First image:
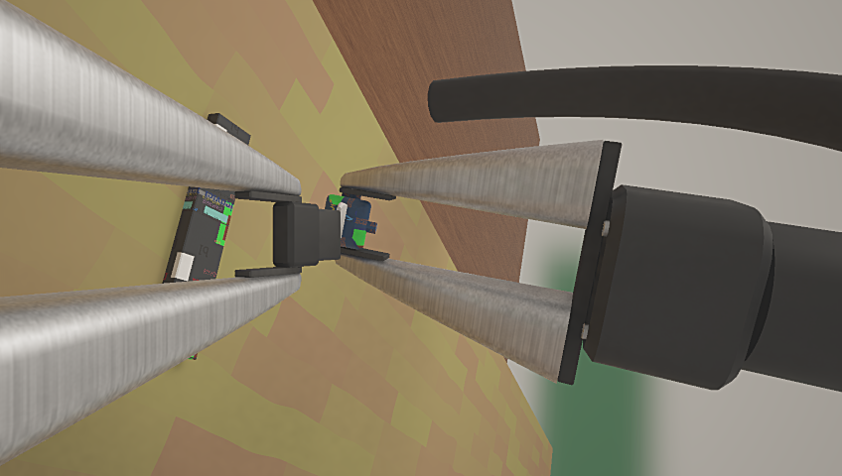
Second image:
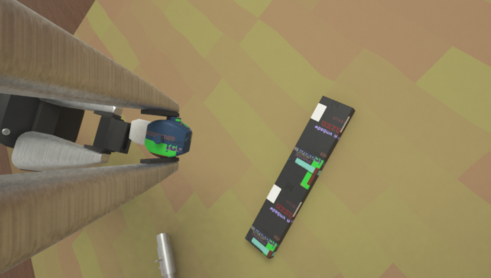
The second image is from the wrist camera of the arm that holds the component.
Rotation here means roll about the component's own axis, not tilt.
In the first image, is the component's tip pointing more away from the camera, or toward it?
Toward
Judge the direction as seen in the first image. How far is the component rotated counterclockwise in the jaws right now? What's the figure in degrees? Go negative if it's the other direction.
-4
